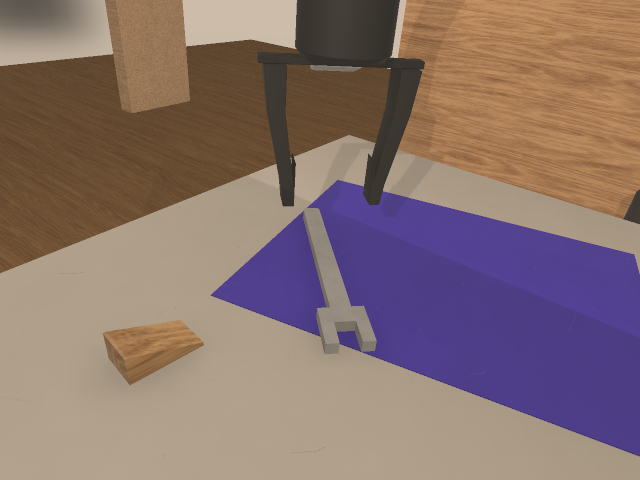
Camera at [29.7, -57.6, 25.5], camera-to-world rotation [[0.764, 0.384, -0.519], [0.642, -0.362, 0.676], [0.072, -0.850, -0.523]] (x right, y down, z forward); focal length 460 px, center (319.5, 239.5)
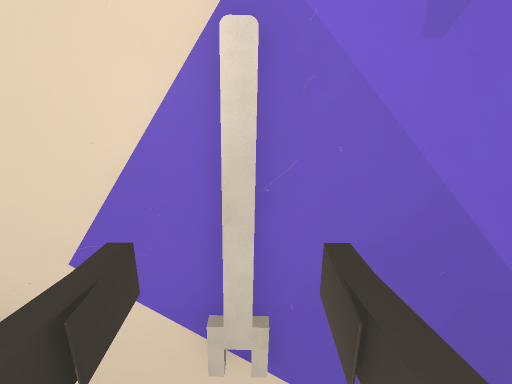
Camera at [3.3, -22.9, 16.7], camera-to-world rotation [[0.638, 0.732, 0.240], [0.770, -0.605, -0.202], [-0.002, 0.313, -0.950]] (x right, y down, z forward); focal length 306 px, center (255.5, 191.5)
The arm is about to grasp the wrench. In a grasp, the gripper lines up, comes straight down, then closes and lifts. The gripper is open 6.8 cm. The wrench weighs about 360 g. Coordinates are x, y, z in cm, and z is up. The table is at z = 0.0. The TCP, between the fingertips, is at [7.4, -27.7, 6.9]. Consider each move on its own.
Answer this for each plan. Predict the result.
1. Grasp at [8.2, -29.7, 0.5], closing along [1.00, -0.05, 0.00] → A finger hits the wrench on the way in.
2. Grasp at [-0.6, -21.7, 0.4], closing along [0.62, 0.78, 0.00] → It swings in the fingers, since they grip too far from its center of mass.
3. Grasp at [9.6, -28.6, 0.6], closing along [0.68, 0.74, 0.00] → It's held firmly, and lifts cleanly.
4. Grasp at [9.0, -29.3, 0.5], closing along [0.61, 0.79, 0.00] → It's held firmly, and lifts cleanly.
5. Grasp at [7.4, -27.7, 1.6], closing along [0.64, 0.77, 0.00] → The fingers miss it, and close on air.
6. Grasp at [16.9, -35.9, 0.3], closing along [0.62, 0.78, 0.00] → It swings in the fingers, since they grip too far from its center of mass.
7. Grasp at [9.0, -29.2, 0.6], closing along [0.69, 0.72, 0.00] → It's held firmly, and lifts cleanly.
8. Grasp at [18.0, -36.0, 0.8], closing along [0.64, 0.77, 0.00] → The fingers miss it, and close on air.
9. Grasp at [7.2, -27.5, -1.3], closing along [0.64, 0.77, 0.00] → A finger hits the table on the way in.
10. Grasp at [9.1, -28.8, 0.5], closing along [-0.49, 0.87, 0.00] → A finger hits the wrench on the way in.
